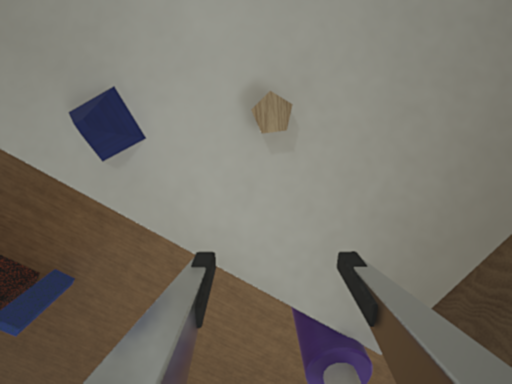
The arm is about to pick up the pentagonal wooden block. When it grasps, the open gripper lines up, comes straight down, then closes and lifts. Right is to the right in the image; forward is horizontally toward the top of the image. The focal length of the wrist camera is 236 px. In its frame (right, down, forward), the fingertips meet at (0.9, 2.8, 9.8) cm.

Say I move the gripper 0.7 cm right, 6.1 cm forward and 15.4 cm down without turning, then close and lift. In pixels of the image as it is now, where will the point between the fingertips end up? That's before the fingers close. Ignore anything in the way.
(270, 113)

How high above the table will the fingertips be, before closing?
0.6 cm

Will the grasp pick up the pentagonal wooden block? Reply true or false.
true

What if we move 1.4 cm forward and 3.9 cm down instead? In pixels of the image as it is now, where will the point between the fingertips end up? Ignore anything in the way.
(270, 197)

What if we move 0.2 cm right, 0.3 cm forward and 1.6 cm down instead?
(277, 235)

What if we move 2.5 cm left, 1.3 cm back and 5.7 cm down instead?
(230, 228)

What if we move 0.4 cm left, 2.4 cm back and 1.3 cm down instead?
(264, 288)

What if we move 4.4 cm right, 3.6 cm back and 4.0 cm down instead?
(338, 272)

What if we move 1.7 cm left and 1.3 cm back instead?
(235, 286)

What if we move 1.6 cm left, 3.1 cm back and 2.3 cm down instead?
(241, 285)
